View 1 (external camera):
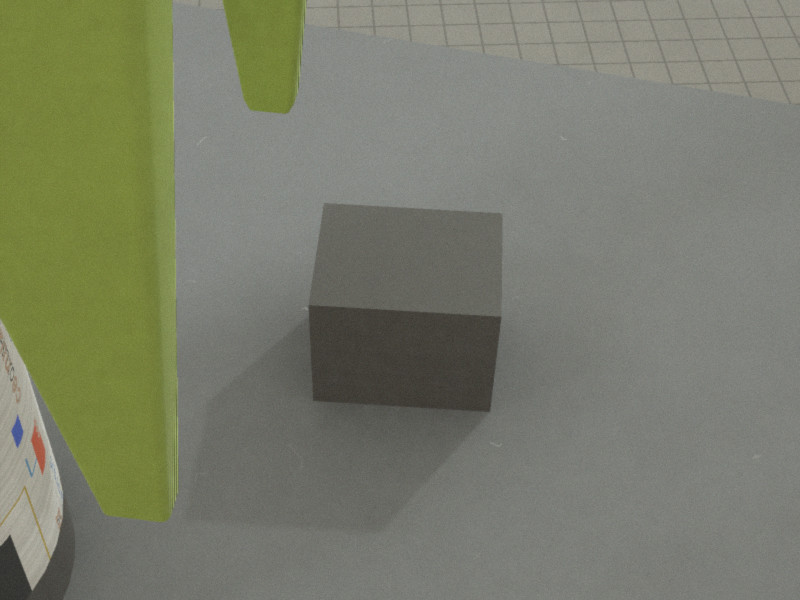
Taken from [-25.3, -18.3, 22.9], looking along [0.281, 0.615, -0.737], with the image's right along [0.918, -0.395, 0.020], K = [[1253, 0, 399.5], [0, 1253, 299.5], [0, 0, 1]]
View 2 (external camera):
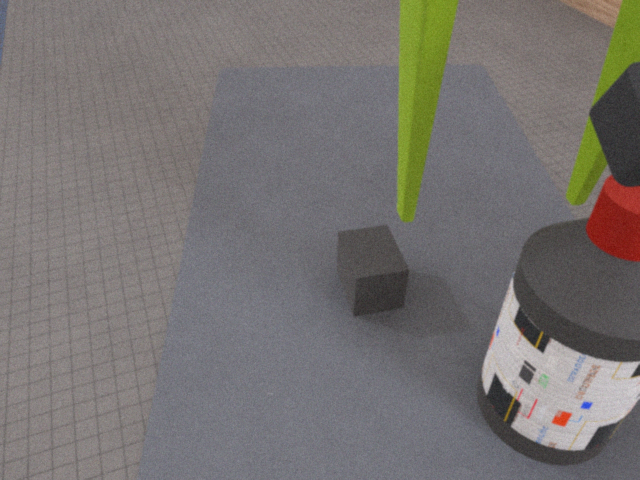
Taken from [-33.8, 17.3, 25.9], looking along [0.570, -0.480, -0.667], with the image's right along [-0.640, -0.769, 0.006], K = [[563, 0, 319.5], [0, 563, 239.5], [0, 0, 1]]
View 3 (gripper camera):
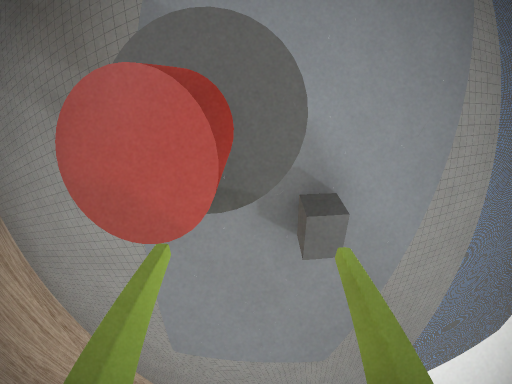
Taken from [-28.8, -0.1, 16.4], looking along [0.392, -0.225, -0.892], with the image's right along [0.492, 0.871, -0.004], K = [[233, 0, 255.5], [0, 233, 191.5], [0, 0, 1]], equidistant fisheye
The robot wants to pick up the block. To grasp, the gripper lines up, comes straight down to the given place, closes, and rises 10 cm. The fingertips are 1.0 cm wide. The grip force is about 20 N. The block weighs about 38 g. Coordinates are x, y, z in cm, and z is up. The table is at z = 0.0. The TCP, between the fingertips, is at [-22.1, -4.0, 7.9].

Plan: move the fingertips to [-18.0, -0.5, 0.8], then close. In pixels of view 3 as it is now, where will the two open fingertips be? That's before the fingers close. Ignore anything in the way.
[264, 210] and [364, 211]

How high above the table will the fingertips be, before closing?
0.8 cm

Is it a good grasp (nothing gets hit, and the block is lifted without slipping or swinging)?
Yes

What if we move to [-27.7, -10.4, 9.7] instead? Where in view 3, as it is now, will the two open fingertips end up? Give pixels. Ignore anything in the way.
[31, 231] and [153, 250]

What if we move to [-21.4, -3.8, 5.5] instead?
[190, 230] and [331, 233]

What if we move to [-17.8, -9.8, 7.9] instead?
[155, 314] and [274, 323]

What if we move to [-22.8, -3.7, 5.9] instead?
[176, 215] and [328, 218]

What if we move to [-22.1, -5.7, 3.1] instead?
[173, 213] and [294, 216]

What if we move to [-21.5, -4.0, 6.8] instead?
[182, 245] and [334, 247]

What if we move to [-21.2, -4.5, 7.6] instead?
[176, 260] and [331, 263]

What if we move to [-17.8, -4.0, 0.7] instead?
[228, 228] and [328, 229]
